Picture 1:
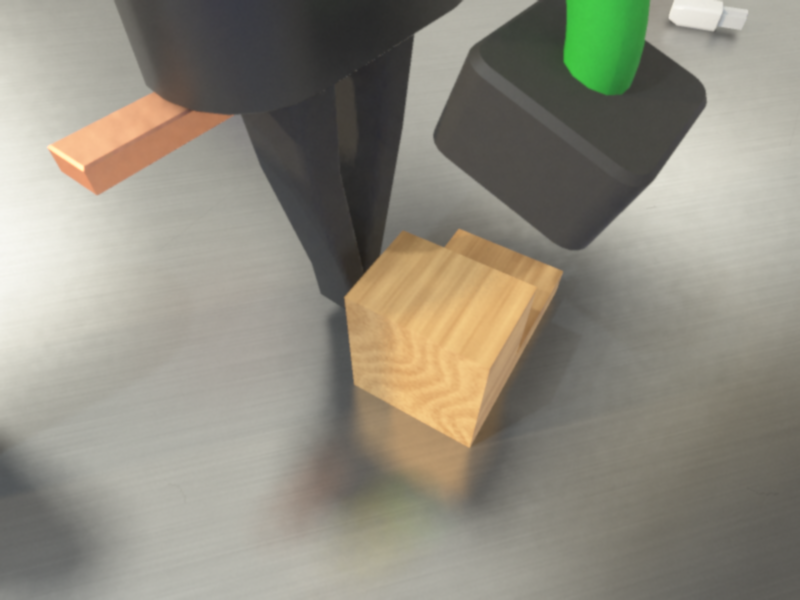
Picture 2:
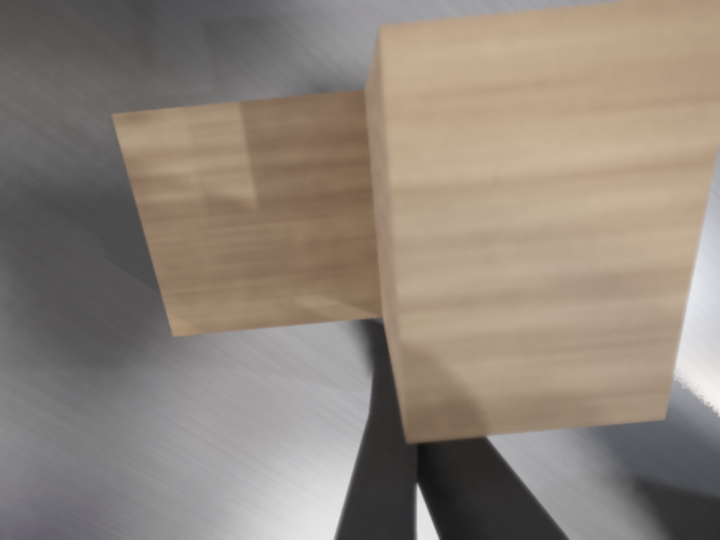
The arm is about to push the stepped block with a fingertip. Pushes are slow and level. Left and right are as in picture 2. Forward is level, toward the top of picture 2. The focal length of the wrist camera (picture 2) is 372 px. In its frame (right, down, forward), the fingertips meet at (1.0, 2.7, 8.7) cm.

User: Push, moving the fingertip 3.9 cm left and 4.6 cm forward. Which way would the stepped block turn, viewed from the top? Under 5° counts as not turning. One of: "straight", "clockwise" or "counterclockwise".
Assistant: clockwise

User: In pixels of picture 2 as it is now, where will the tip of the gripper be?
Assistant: (209, 184)

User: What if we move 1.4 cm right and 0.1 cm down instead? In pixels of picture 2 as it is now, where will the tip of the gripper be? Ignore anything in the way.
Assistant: (460, 385)

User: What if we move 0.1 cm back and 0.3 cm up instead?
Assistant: (404, 399)

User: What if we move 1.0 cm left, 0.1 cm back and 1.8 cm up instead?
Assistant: (361, 453)
